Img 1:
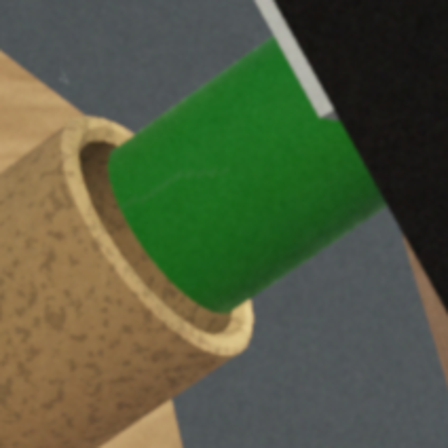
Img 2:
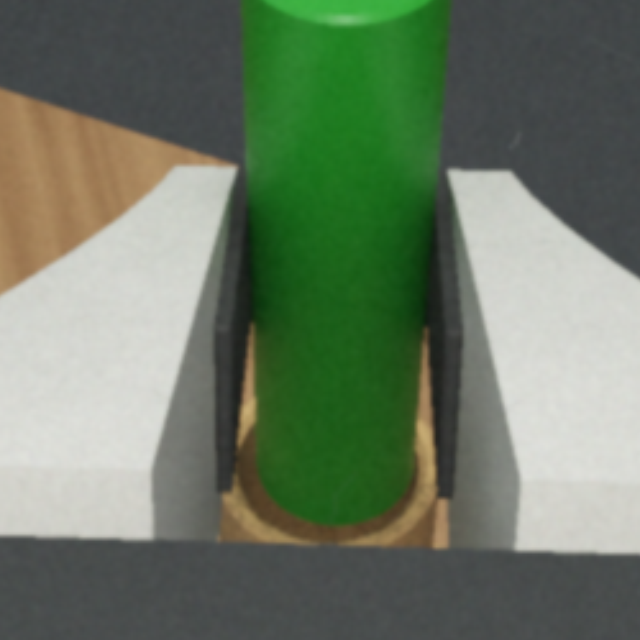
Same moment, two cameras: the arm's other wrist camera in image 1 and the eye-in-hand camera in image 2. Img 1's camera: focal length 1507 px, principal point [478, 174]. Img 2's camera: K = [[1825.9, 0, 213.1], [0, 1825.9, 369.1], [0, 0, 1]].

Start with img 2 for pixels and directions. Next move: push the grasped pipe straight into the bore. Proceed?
Yes. It's lined up and straight, so push it straight in.
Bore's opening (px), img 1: [165, 230]
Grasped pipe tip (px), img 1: [175, 229]
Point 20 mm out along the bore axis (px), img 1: [388, 73]
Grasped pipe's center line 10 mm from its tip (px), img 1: [287, 151]
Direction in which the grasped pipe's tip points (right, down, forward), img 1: [-0.82, 0.55, 0.17]
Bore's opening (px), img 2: [327, 460]
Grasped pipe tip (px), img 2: [335, 460]
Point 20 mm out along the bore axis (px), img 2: [329, 318]
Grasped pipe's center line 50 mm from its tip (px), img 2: [345, 33]
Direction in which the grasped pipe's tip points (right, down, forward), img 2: [0.04, 0.63, 0.78]
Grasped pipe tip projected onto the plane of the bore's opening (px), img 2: [335, 467]
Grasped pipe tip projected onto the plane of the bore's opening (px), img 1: [164, 237]
